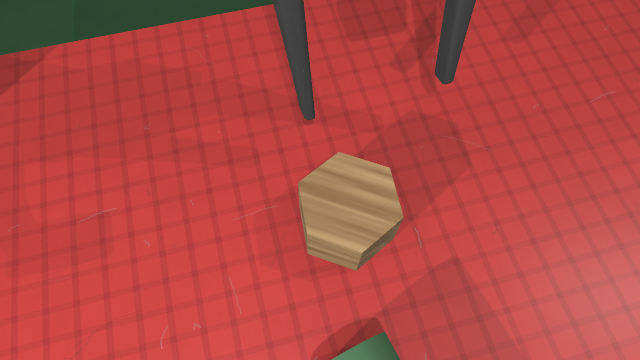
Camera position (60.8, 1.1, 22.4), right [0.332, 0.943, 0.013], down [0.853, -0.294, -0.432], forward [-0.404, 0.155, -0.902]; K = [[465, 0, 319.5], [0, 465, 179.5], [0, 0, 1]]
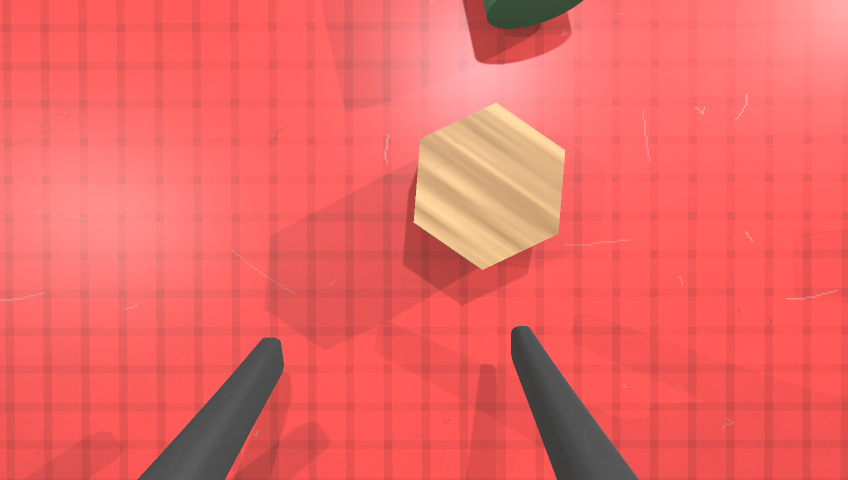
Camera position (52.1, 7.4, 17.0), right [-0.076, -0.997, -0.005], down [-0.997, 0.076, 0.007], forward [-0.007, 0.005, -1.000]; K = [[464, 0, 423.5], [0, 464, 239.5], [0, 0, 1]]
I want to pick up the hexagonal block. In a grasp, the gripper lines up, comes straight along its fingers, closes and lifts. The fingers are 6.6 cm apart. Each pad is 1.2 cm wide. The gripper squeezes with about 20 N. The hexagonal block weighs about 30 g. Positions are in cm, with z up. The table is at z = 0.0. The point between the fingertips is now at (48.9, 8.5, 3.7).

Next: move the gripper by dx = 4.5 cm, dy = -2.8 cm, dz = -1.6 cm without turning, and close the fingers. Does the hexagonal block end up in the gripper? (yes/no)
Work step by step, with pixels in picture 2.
Open fingertips: (372, 195) and (577, 186)
Their height above the table: 2.0 cm
Way in: clear.
The fingers overlap it by 1.2 cm from their tips.
Width at the pads: 4.4 cm
Once gripped, the pads press on it about 5° from head-on.
Weight: about 30 g
Center of mass: (483, 191)
The pads can hold that.
Answer: yes

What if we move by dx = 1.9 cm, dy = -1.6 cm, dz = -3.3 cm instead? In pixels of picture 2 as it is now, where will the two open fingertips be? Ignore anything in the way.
(350, 275) and (534, 266)

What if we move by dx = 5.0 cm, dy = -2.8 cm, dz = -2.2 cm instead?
(375, 183) and (572, 174)

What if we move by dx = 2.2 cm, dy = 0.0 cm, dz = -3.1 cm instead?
(304, 271) and (490, 262)

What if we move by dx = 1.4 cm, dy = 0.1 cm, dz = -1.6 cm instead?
(291, 299) and (496, 290)

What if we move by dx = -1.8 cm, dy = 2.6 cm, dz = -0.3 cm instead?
(203, 419) and (426, 409)

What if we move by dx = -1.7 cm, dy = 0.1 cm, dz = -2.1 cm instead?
(301, 387) and (499, 378)

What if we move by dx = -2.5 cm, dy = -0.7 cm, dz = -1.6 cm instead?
(324, 416) and (528, 406)
